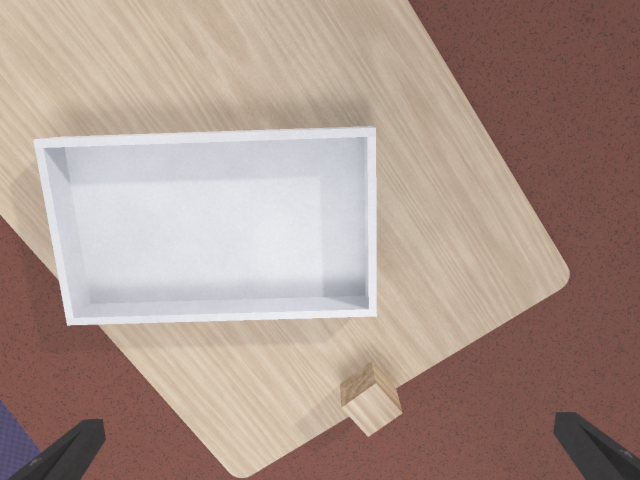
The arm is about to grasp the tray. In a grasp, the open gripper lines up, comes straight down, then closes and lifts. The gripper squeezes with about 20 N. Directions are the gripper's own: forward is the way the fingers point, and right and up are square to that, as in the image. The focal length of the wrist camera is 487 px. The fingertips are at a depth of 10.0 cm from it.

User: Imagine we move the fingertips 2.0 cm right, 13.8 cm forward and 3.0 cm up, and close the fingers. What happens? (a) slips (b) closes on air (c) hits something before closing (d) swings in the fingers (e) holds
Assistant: b

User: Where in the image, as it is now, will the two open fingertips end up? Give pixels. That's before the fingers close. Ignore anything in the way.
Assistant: (268, 184) and (468, 180)

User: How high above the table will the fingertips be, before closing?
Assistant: 2.8 cm

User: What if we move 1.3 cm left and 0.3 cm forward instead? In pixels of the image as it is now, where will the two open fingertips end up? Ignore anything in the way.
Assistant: (48, 420) and (483, 413)
